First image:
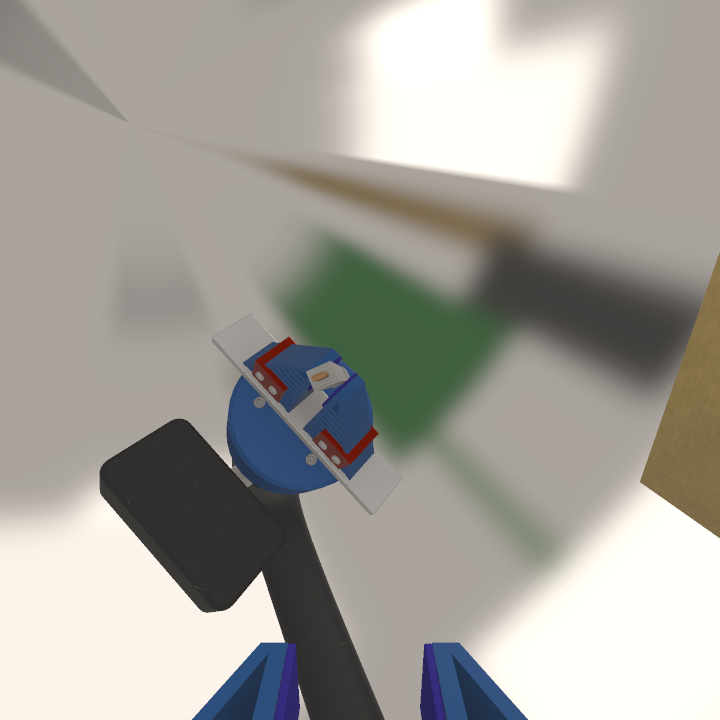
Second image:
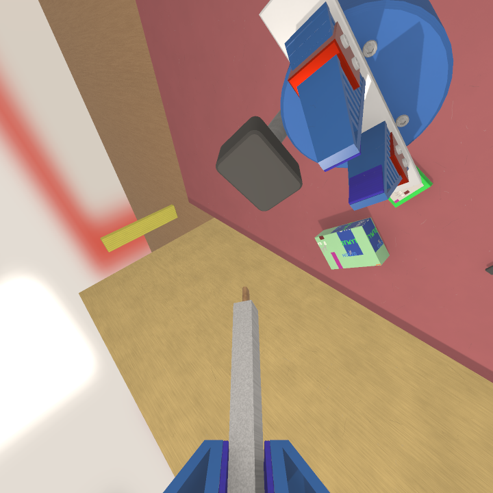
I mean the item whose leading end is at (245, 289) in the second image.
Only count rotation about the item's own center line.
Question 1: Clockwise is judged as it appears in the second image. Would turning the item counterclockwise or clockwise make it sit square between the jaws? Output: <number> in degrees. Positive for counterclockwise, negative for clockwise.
-19.2
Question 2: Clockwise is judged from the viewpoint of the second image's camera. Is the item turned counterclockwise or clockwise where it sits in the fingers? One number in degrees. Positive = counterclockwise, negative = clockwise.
+19.2
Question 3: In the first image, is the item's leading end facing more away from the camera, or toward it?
toward
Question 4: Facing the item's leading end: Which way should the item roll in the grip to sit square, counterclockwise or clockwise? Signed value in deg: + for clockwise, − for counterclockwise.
-19.2
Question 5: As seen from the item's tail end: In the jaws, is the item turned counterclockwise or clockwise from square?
counterclockwise
